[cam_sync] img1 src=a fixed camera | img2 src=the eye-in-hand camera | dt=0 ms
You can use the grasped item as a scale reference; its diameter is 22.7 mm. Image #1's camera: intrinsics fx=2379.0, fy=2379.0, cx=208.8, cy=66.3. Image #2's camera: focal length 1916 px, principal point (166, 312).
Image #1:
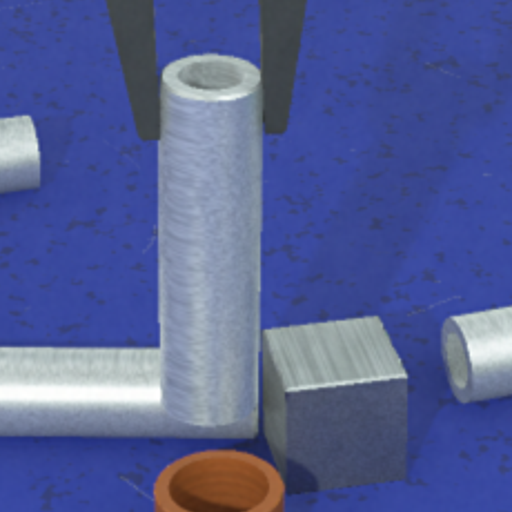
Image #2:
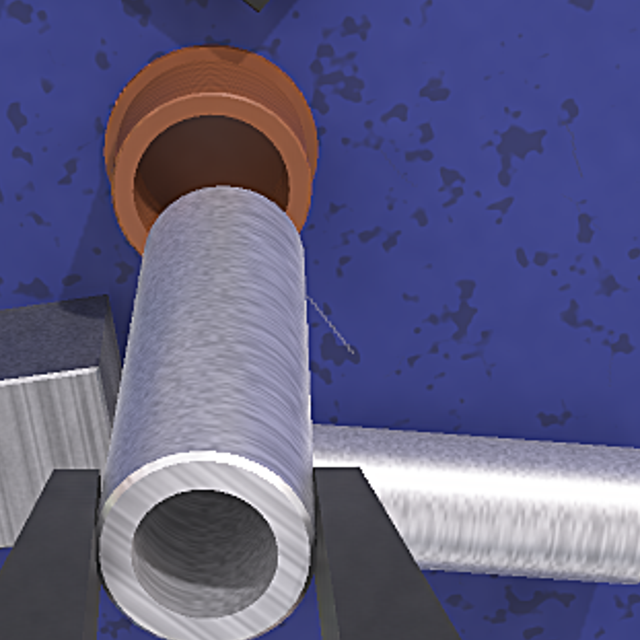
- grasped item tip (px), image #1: (208, 398)
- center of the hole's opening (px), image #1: (218, 486)
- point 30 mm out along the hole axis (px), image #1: (215, 378)
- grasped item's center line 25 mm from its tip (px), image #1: (209, 305)
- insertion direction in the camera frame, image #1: [0.03, 0.90, 0.43]
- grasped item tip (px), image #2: (223, 262)
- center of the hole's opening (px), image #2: (211, 190)
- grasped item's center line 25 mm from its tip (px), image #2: (219, 331)
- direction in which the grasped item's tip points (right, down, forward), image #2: [0.05, -0.38, 0.92]
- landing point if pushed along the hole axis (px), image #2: (222, 211)
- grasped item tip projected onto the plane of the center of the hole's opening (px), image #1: (211, 478)
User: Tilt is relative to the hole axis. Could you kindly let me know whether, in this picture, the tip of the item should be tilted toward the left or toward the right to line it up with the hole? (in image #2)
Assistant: The tip should be tilted toward the left.
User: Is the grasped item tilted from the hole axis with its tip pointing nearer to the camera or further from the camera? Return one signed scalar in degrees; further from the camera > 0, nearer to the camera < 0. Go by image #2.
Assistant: -1
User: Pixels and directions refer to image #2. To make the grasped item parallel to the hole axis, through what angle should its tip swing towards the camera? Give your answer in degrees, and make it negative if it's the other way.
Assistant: -1
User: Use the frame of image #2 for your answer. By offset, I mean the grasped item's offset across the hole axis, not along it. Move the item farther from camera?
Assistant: No
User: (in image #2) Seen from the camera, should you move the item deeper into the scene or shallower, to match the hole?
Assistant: Shallower
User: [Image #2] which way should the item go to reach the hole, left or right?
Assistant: left
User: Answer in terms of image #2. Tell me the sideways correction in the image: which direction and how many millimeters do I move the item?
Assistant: Left, 2 mm
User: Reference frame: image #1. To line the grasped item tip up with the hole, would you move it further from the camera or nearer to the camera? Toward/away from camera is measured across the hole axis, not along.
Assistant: nearer
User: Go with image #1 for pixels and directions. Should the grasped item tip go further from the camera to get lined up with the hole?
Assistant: no
